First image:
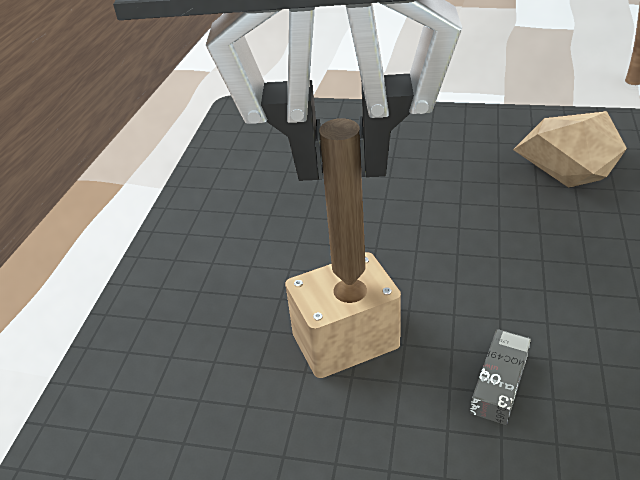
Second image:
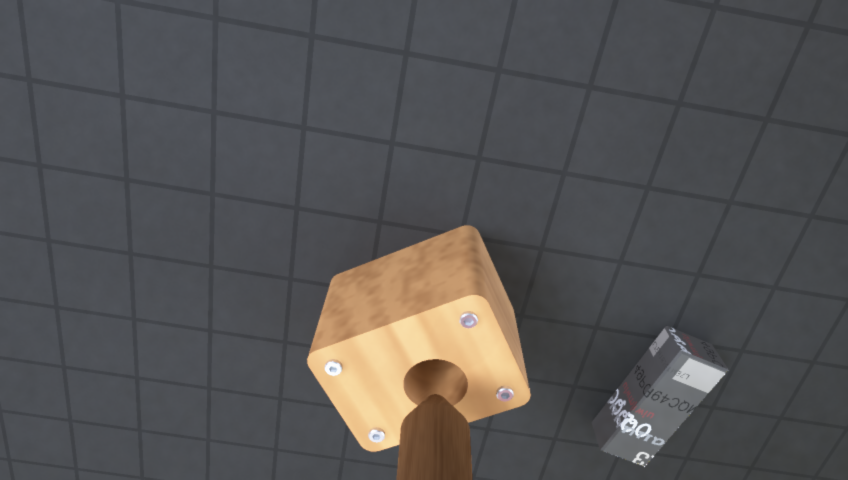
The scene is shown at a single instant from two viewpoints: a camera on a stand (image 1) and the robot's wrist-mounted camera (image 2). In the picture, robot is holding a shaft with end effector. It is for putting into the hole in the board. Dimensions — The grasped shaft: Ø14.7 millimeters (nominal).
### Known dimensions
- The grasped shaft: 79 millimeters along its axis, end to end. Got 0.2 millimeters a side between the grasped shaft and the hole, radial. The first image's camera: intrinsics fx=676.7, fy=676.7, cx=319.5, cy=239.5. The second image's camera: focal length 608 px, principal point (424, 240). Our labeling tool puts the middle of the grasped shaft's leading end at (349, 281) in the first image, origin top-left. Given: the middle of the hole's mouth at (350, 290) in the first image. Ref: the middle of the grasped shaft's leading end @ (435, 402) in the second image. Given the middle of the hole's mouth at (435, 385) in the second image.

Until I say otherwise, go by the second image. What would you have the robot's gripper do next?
It's lined up and straight, so push it straight in.
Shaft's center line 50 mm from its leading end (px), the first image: (343, 192)
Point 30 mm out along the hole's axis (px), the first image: (347, 240)
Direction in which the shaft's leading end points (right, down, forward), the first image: [0.08, 0.75, 0.66]
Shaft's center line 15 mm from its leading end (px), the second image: (434, 453)
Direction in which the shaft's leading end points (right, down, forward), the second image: [0.03, -0.46, 0.89]
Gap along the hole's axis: 5.9 mm
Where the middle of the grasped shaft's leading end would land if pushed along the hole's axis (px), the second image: (435, 384)
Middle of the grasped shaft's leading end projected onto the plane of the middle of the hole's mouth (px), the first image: (350, 290)
